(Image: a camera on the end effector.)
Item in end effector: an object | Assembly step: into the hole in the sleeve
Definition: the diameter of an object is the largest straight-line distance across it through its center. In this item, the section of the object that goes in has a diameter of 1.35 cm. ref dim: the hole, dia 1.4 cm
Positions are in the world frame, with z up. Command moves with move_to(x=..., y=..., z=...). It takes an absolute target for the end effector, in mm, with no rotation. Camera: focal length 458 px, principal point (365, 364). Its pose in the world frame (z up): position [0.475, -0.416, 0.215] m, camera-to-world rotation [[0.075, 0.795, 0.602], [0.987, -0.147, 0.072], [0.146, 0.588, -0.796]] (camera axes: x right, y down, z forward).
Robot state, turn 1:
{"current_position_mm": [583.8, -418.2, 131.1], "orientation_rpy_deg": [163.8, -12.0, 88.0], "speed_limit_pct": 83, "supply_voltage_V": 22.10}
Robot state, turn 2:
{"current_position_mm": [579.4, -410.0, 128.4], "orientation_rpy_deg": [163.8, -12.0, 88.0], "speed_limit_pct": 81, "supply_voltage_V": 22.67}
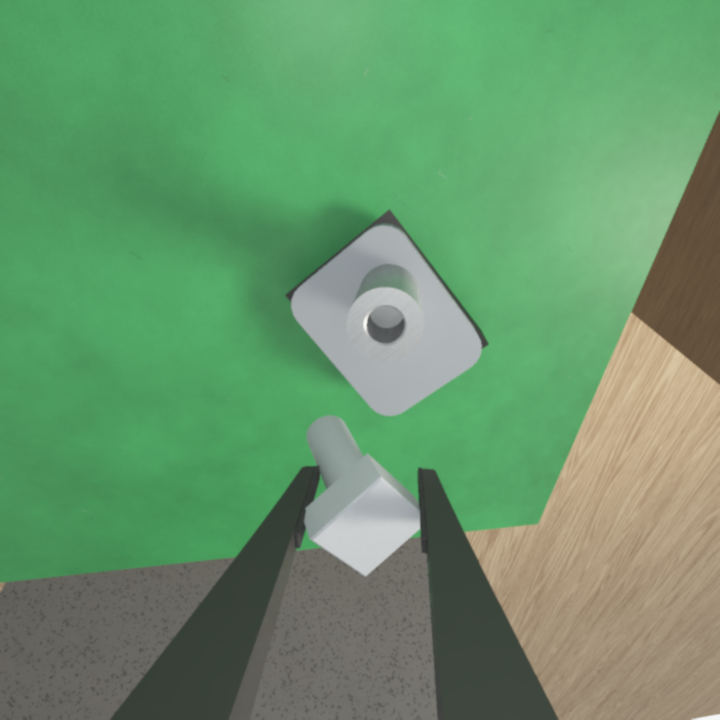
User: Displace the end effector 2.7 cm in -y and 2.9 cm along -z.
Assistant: move_to(x=579.4, y=-437.0, z=99.4)
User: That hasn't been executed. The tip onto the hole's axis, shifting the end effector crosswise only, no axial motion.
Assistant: move_to(x=553.3, y=-389.6, z=124.6)
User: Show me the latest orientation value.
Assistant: [163.8, -12.0, 88.0]
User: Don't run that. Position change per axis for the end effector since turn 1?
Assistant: [-4.4, 8.2, -2.7]
